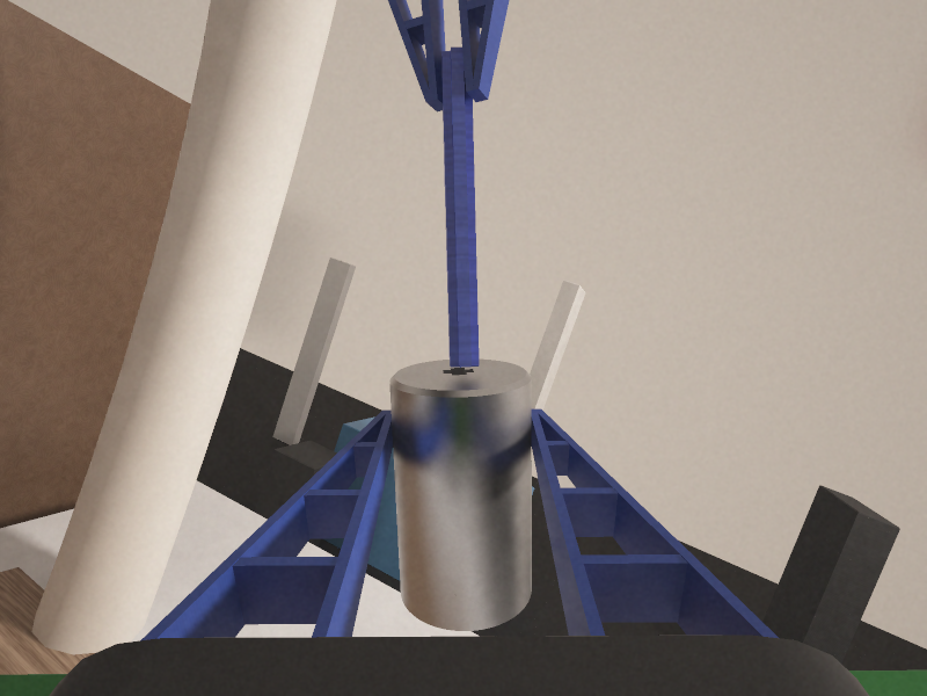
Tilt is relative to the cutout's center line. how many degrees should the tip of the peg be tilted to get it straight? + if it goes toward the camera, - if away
-9.2°

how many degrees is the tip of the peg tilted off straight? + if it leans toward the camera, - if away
+9.2°

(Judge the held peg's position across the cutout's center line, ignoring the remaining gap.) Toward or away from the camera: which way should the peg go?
Away from the camera

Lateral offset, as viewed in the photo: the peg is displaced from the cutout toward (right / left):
Right

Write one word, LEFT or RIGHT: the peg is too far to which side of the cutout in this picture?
RIGHT

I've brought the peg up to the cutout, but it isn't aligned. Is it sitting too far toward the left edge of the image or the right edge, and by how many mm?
The right edge, 1.6 mm
